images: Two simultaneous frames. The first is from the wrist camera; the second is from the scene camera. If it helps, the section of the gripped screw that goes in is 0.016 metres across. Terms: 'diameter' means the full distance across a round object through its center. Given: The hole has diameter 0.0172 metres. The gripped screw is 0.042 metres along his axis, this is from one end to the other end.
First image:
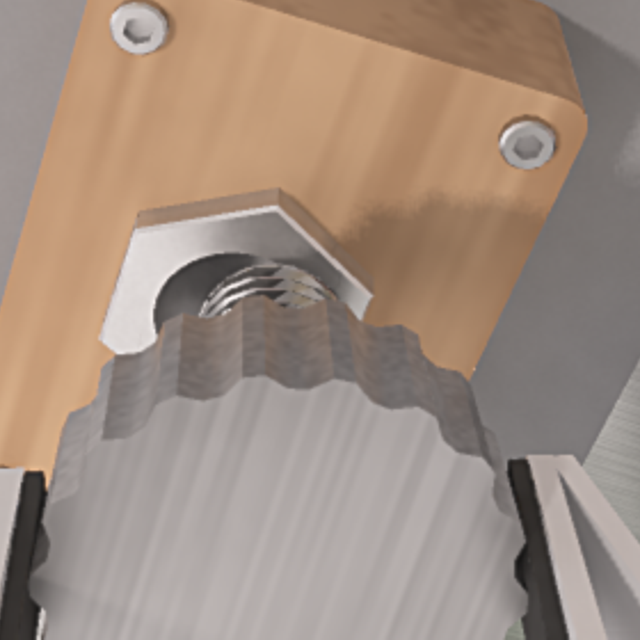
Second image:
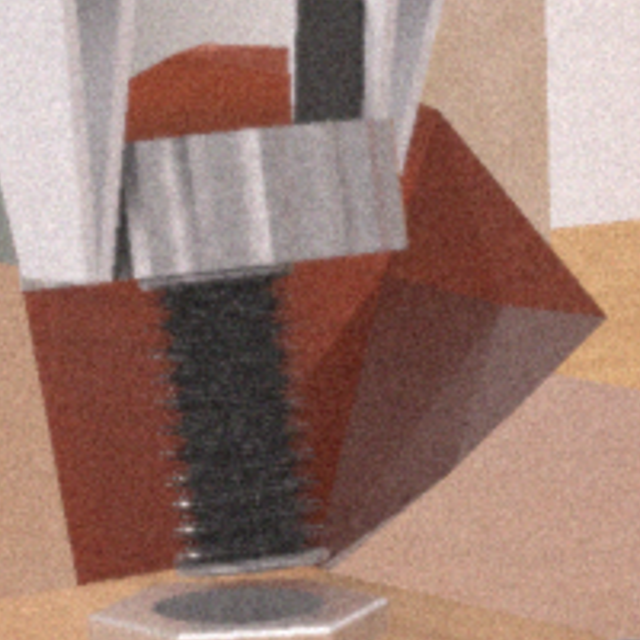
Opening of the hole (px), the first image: (234, 320)
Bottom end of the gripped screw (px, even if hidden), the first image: (271, 329)
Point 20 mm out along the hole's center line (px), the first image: (220, 449)
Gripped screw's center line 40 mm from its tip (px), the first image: (280, 574)
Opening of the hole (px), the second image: (238, 605)
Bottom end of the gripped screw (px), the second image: (253, 568)
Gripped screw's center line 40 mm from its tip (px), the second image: (203, 165)
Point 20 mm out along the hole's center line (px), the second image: (231, 405)
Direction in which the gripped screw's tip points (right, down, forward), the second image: [0.11, 0.99, 0.13]
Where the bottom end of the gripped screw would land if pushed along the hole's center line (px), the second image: (254, 596)
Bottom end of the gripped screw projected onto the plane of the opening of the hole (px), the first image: (273, 312)

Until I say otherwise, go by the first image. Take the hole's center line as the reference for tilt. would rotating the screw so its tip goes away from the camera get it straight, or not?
no

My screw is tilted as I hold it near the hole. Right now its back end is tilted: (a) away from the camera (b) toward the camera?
b

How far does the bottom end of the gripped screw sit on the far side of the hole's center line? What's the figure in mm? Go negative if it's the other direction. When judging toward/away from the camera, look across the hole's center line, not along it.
-1.4

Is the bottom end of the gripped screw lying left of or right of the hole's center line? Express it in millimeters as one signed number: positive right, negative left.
3.9

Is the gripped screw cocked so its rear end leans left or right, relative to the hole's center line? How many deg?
Right, 3°

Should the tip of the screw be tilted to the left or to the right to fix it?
The tip should be tilted to the right.
